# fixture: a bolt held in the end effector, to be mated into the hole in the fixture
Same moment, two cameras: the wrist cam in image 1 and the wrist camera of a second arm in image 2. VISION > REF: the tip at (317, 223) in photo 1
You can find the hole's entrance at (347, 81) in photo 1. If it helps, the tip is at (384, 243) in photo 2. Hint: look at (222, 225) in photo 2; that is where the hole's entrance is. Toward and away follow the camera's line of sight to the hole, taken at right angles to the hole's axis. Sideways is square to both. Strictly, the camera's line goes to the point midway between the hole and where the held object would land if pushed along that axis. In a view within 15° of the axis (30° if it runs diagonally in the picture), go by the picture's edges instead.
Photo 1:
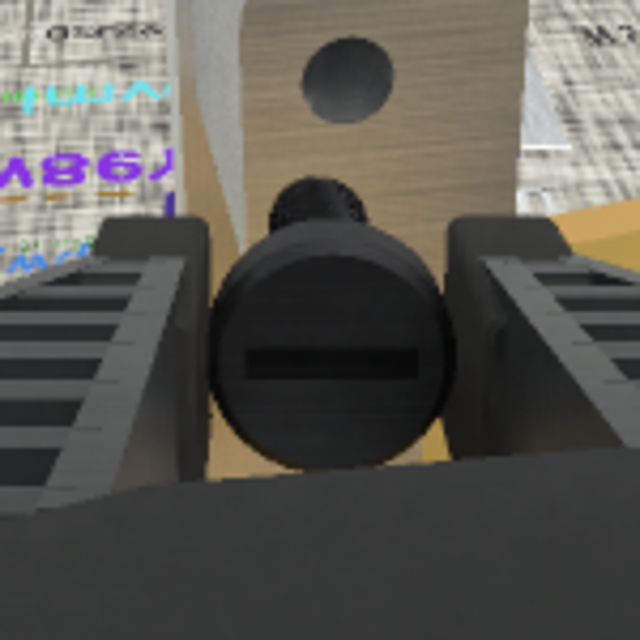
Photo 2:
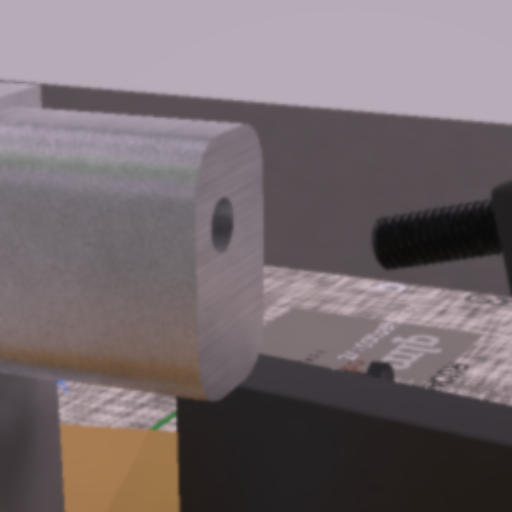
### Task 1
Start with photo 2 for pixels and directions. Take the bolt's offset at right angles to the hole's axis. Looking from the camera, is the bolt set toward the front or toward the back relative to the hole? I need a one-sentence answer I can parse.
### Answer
It is set toward the front.
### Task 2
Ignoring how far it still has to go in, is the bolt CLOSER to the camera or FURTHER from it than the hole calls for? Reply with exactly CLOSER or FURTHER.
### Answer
CLOSER
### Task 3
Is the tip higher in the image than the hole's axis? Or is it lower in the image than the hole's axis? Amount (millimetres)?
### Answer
lower, 0.5 mm
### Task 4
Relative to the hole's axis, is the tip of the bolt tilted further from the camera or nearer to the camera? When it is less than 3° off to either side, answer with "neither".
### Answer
further
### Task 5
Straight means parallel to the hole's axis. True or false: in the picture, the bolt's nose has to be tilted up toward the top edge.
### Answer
True
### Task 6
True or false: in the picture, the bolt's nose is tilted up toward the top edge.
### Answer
False
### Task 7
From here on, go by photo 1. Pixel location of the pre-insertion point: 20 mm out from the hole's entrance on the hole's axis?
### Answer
(384, 159)
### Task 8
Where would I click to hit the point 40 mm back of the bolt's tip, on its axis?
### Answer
(330, 353)
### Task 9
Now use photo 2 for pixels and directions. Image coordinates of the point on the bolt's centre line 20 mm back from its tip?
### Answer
(483, 228)
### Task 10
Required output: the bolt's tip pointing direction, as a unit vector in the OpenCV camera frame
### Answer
[-0.86, 0.09, 0.51]
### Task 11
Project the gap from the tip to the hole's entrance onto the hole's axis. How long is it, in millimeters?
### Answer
36.1 mm
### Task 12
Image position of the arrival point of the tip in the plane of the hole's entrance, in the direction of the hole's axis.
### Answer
(200, 226)
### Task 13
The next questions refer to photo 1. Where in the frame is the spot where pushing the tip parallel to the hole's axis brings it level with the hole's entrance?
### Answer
(261, 70)
